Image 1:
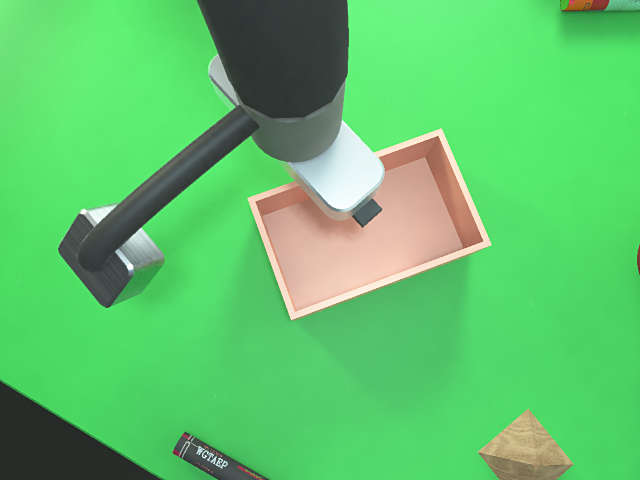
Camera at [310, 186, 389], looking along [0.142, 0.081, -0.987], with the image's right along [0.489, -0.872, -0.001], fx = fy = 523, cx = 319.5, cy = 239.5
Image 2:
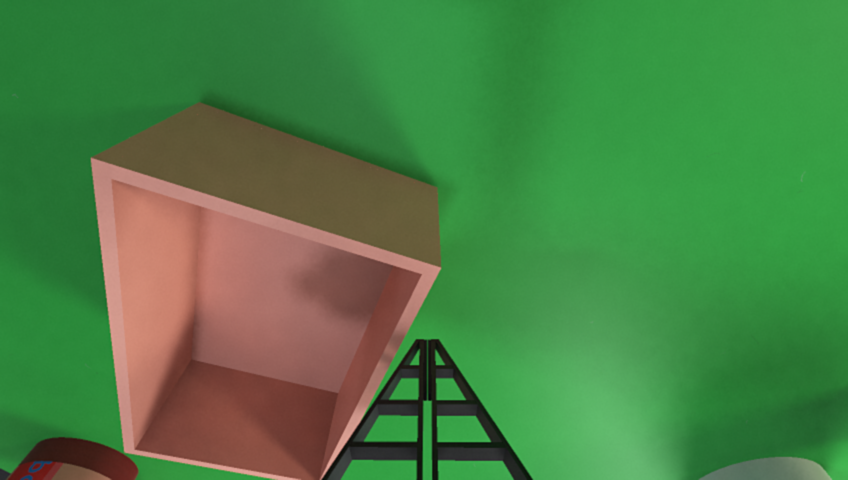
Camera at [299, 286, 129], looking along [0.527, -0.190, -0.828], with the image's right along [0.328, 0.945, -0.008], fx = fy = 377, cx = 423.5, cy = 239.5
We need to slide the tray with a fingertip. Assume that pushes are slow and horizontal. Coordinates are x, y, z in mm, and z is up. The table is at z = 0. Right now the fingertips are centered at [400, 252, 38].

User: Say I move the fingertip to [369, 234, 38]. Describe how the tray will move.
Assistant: It slides, and turns counterclockwise by about 20° (seen from above).

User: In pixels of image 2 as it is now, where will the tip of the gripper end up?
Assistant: [345, 295]
